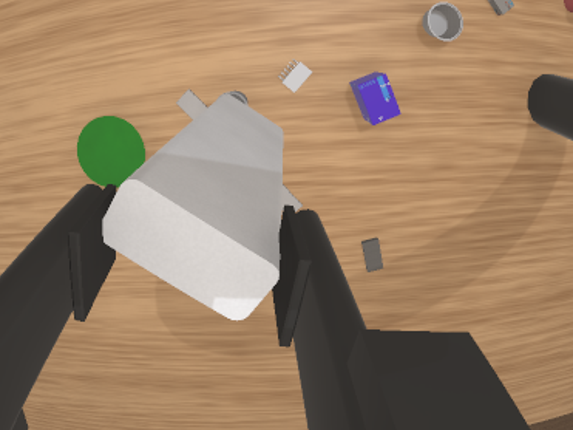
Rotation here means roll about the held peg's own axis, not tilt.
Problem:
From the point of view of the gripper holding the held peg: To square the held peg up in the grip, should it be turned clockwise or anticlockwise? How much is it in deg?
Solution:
anticlockwise, 25 degrees
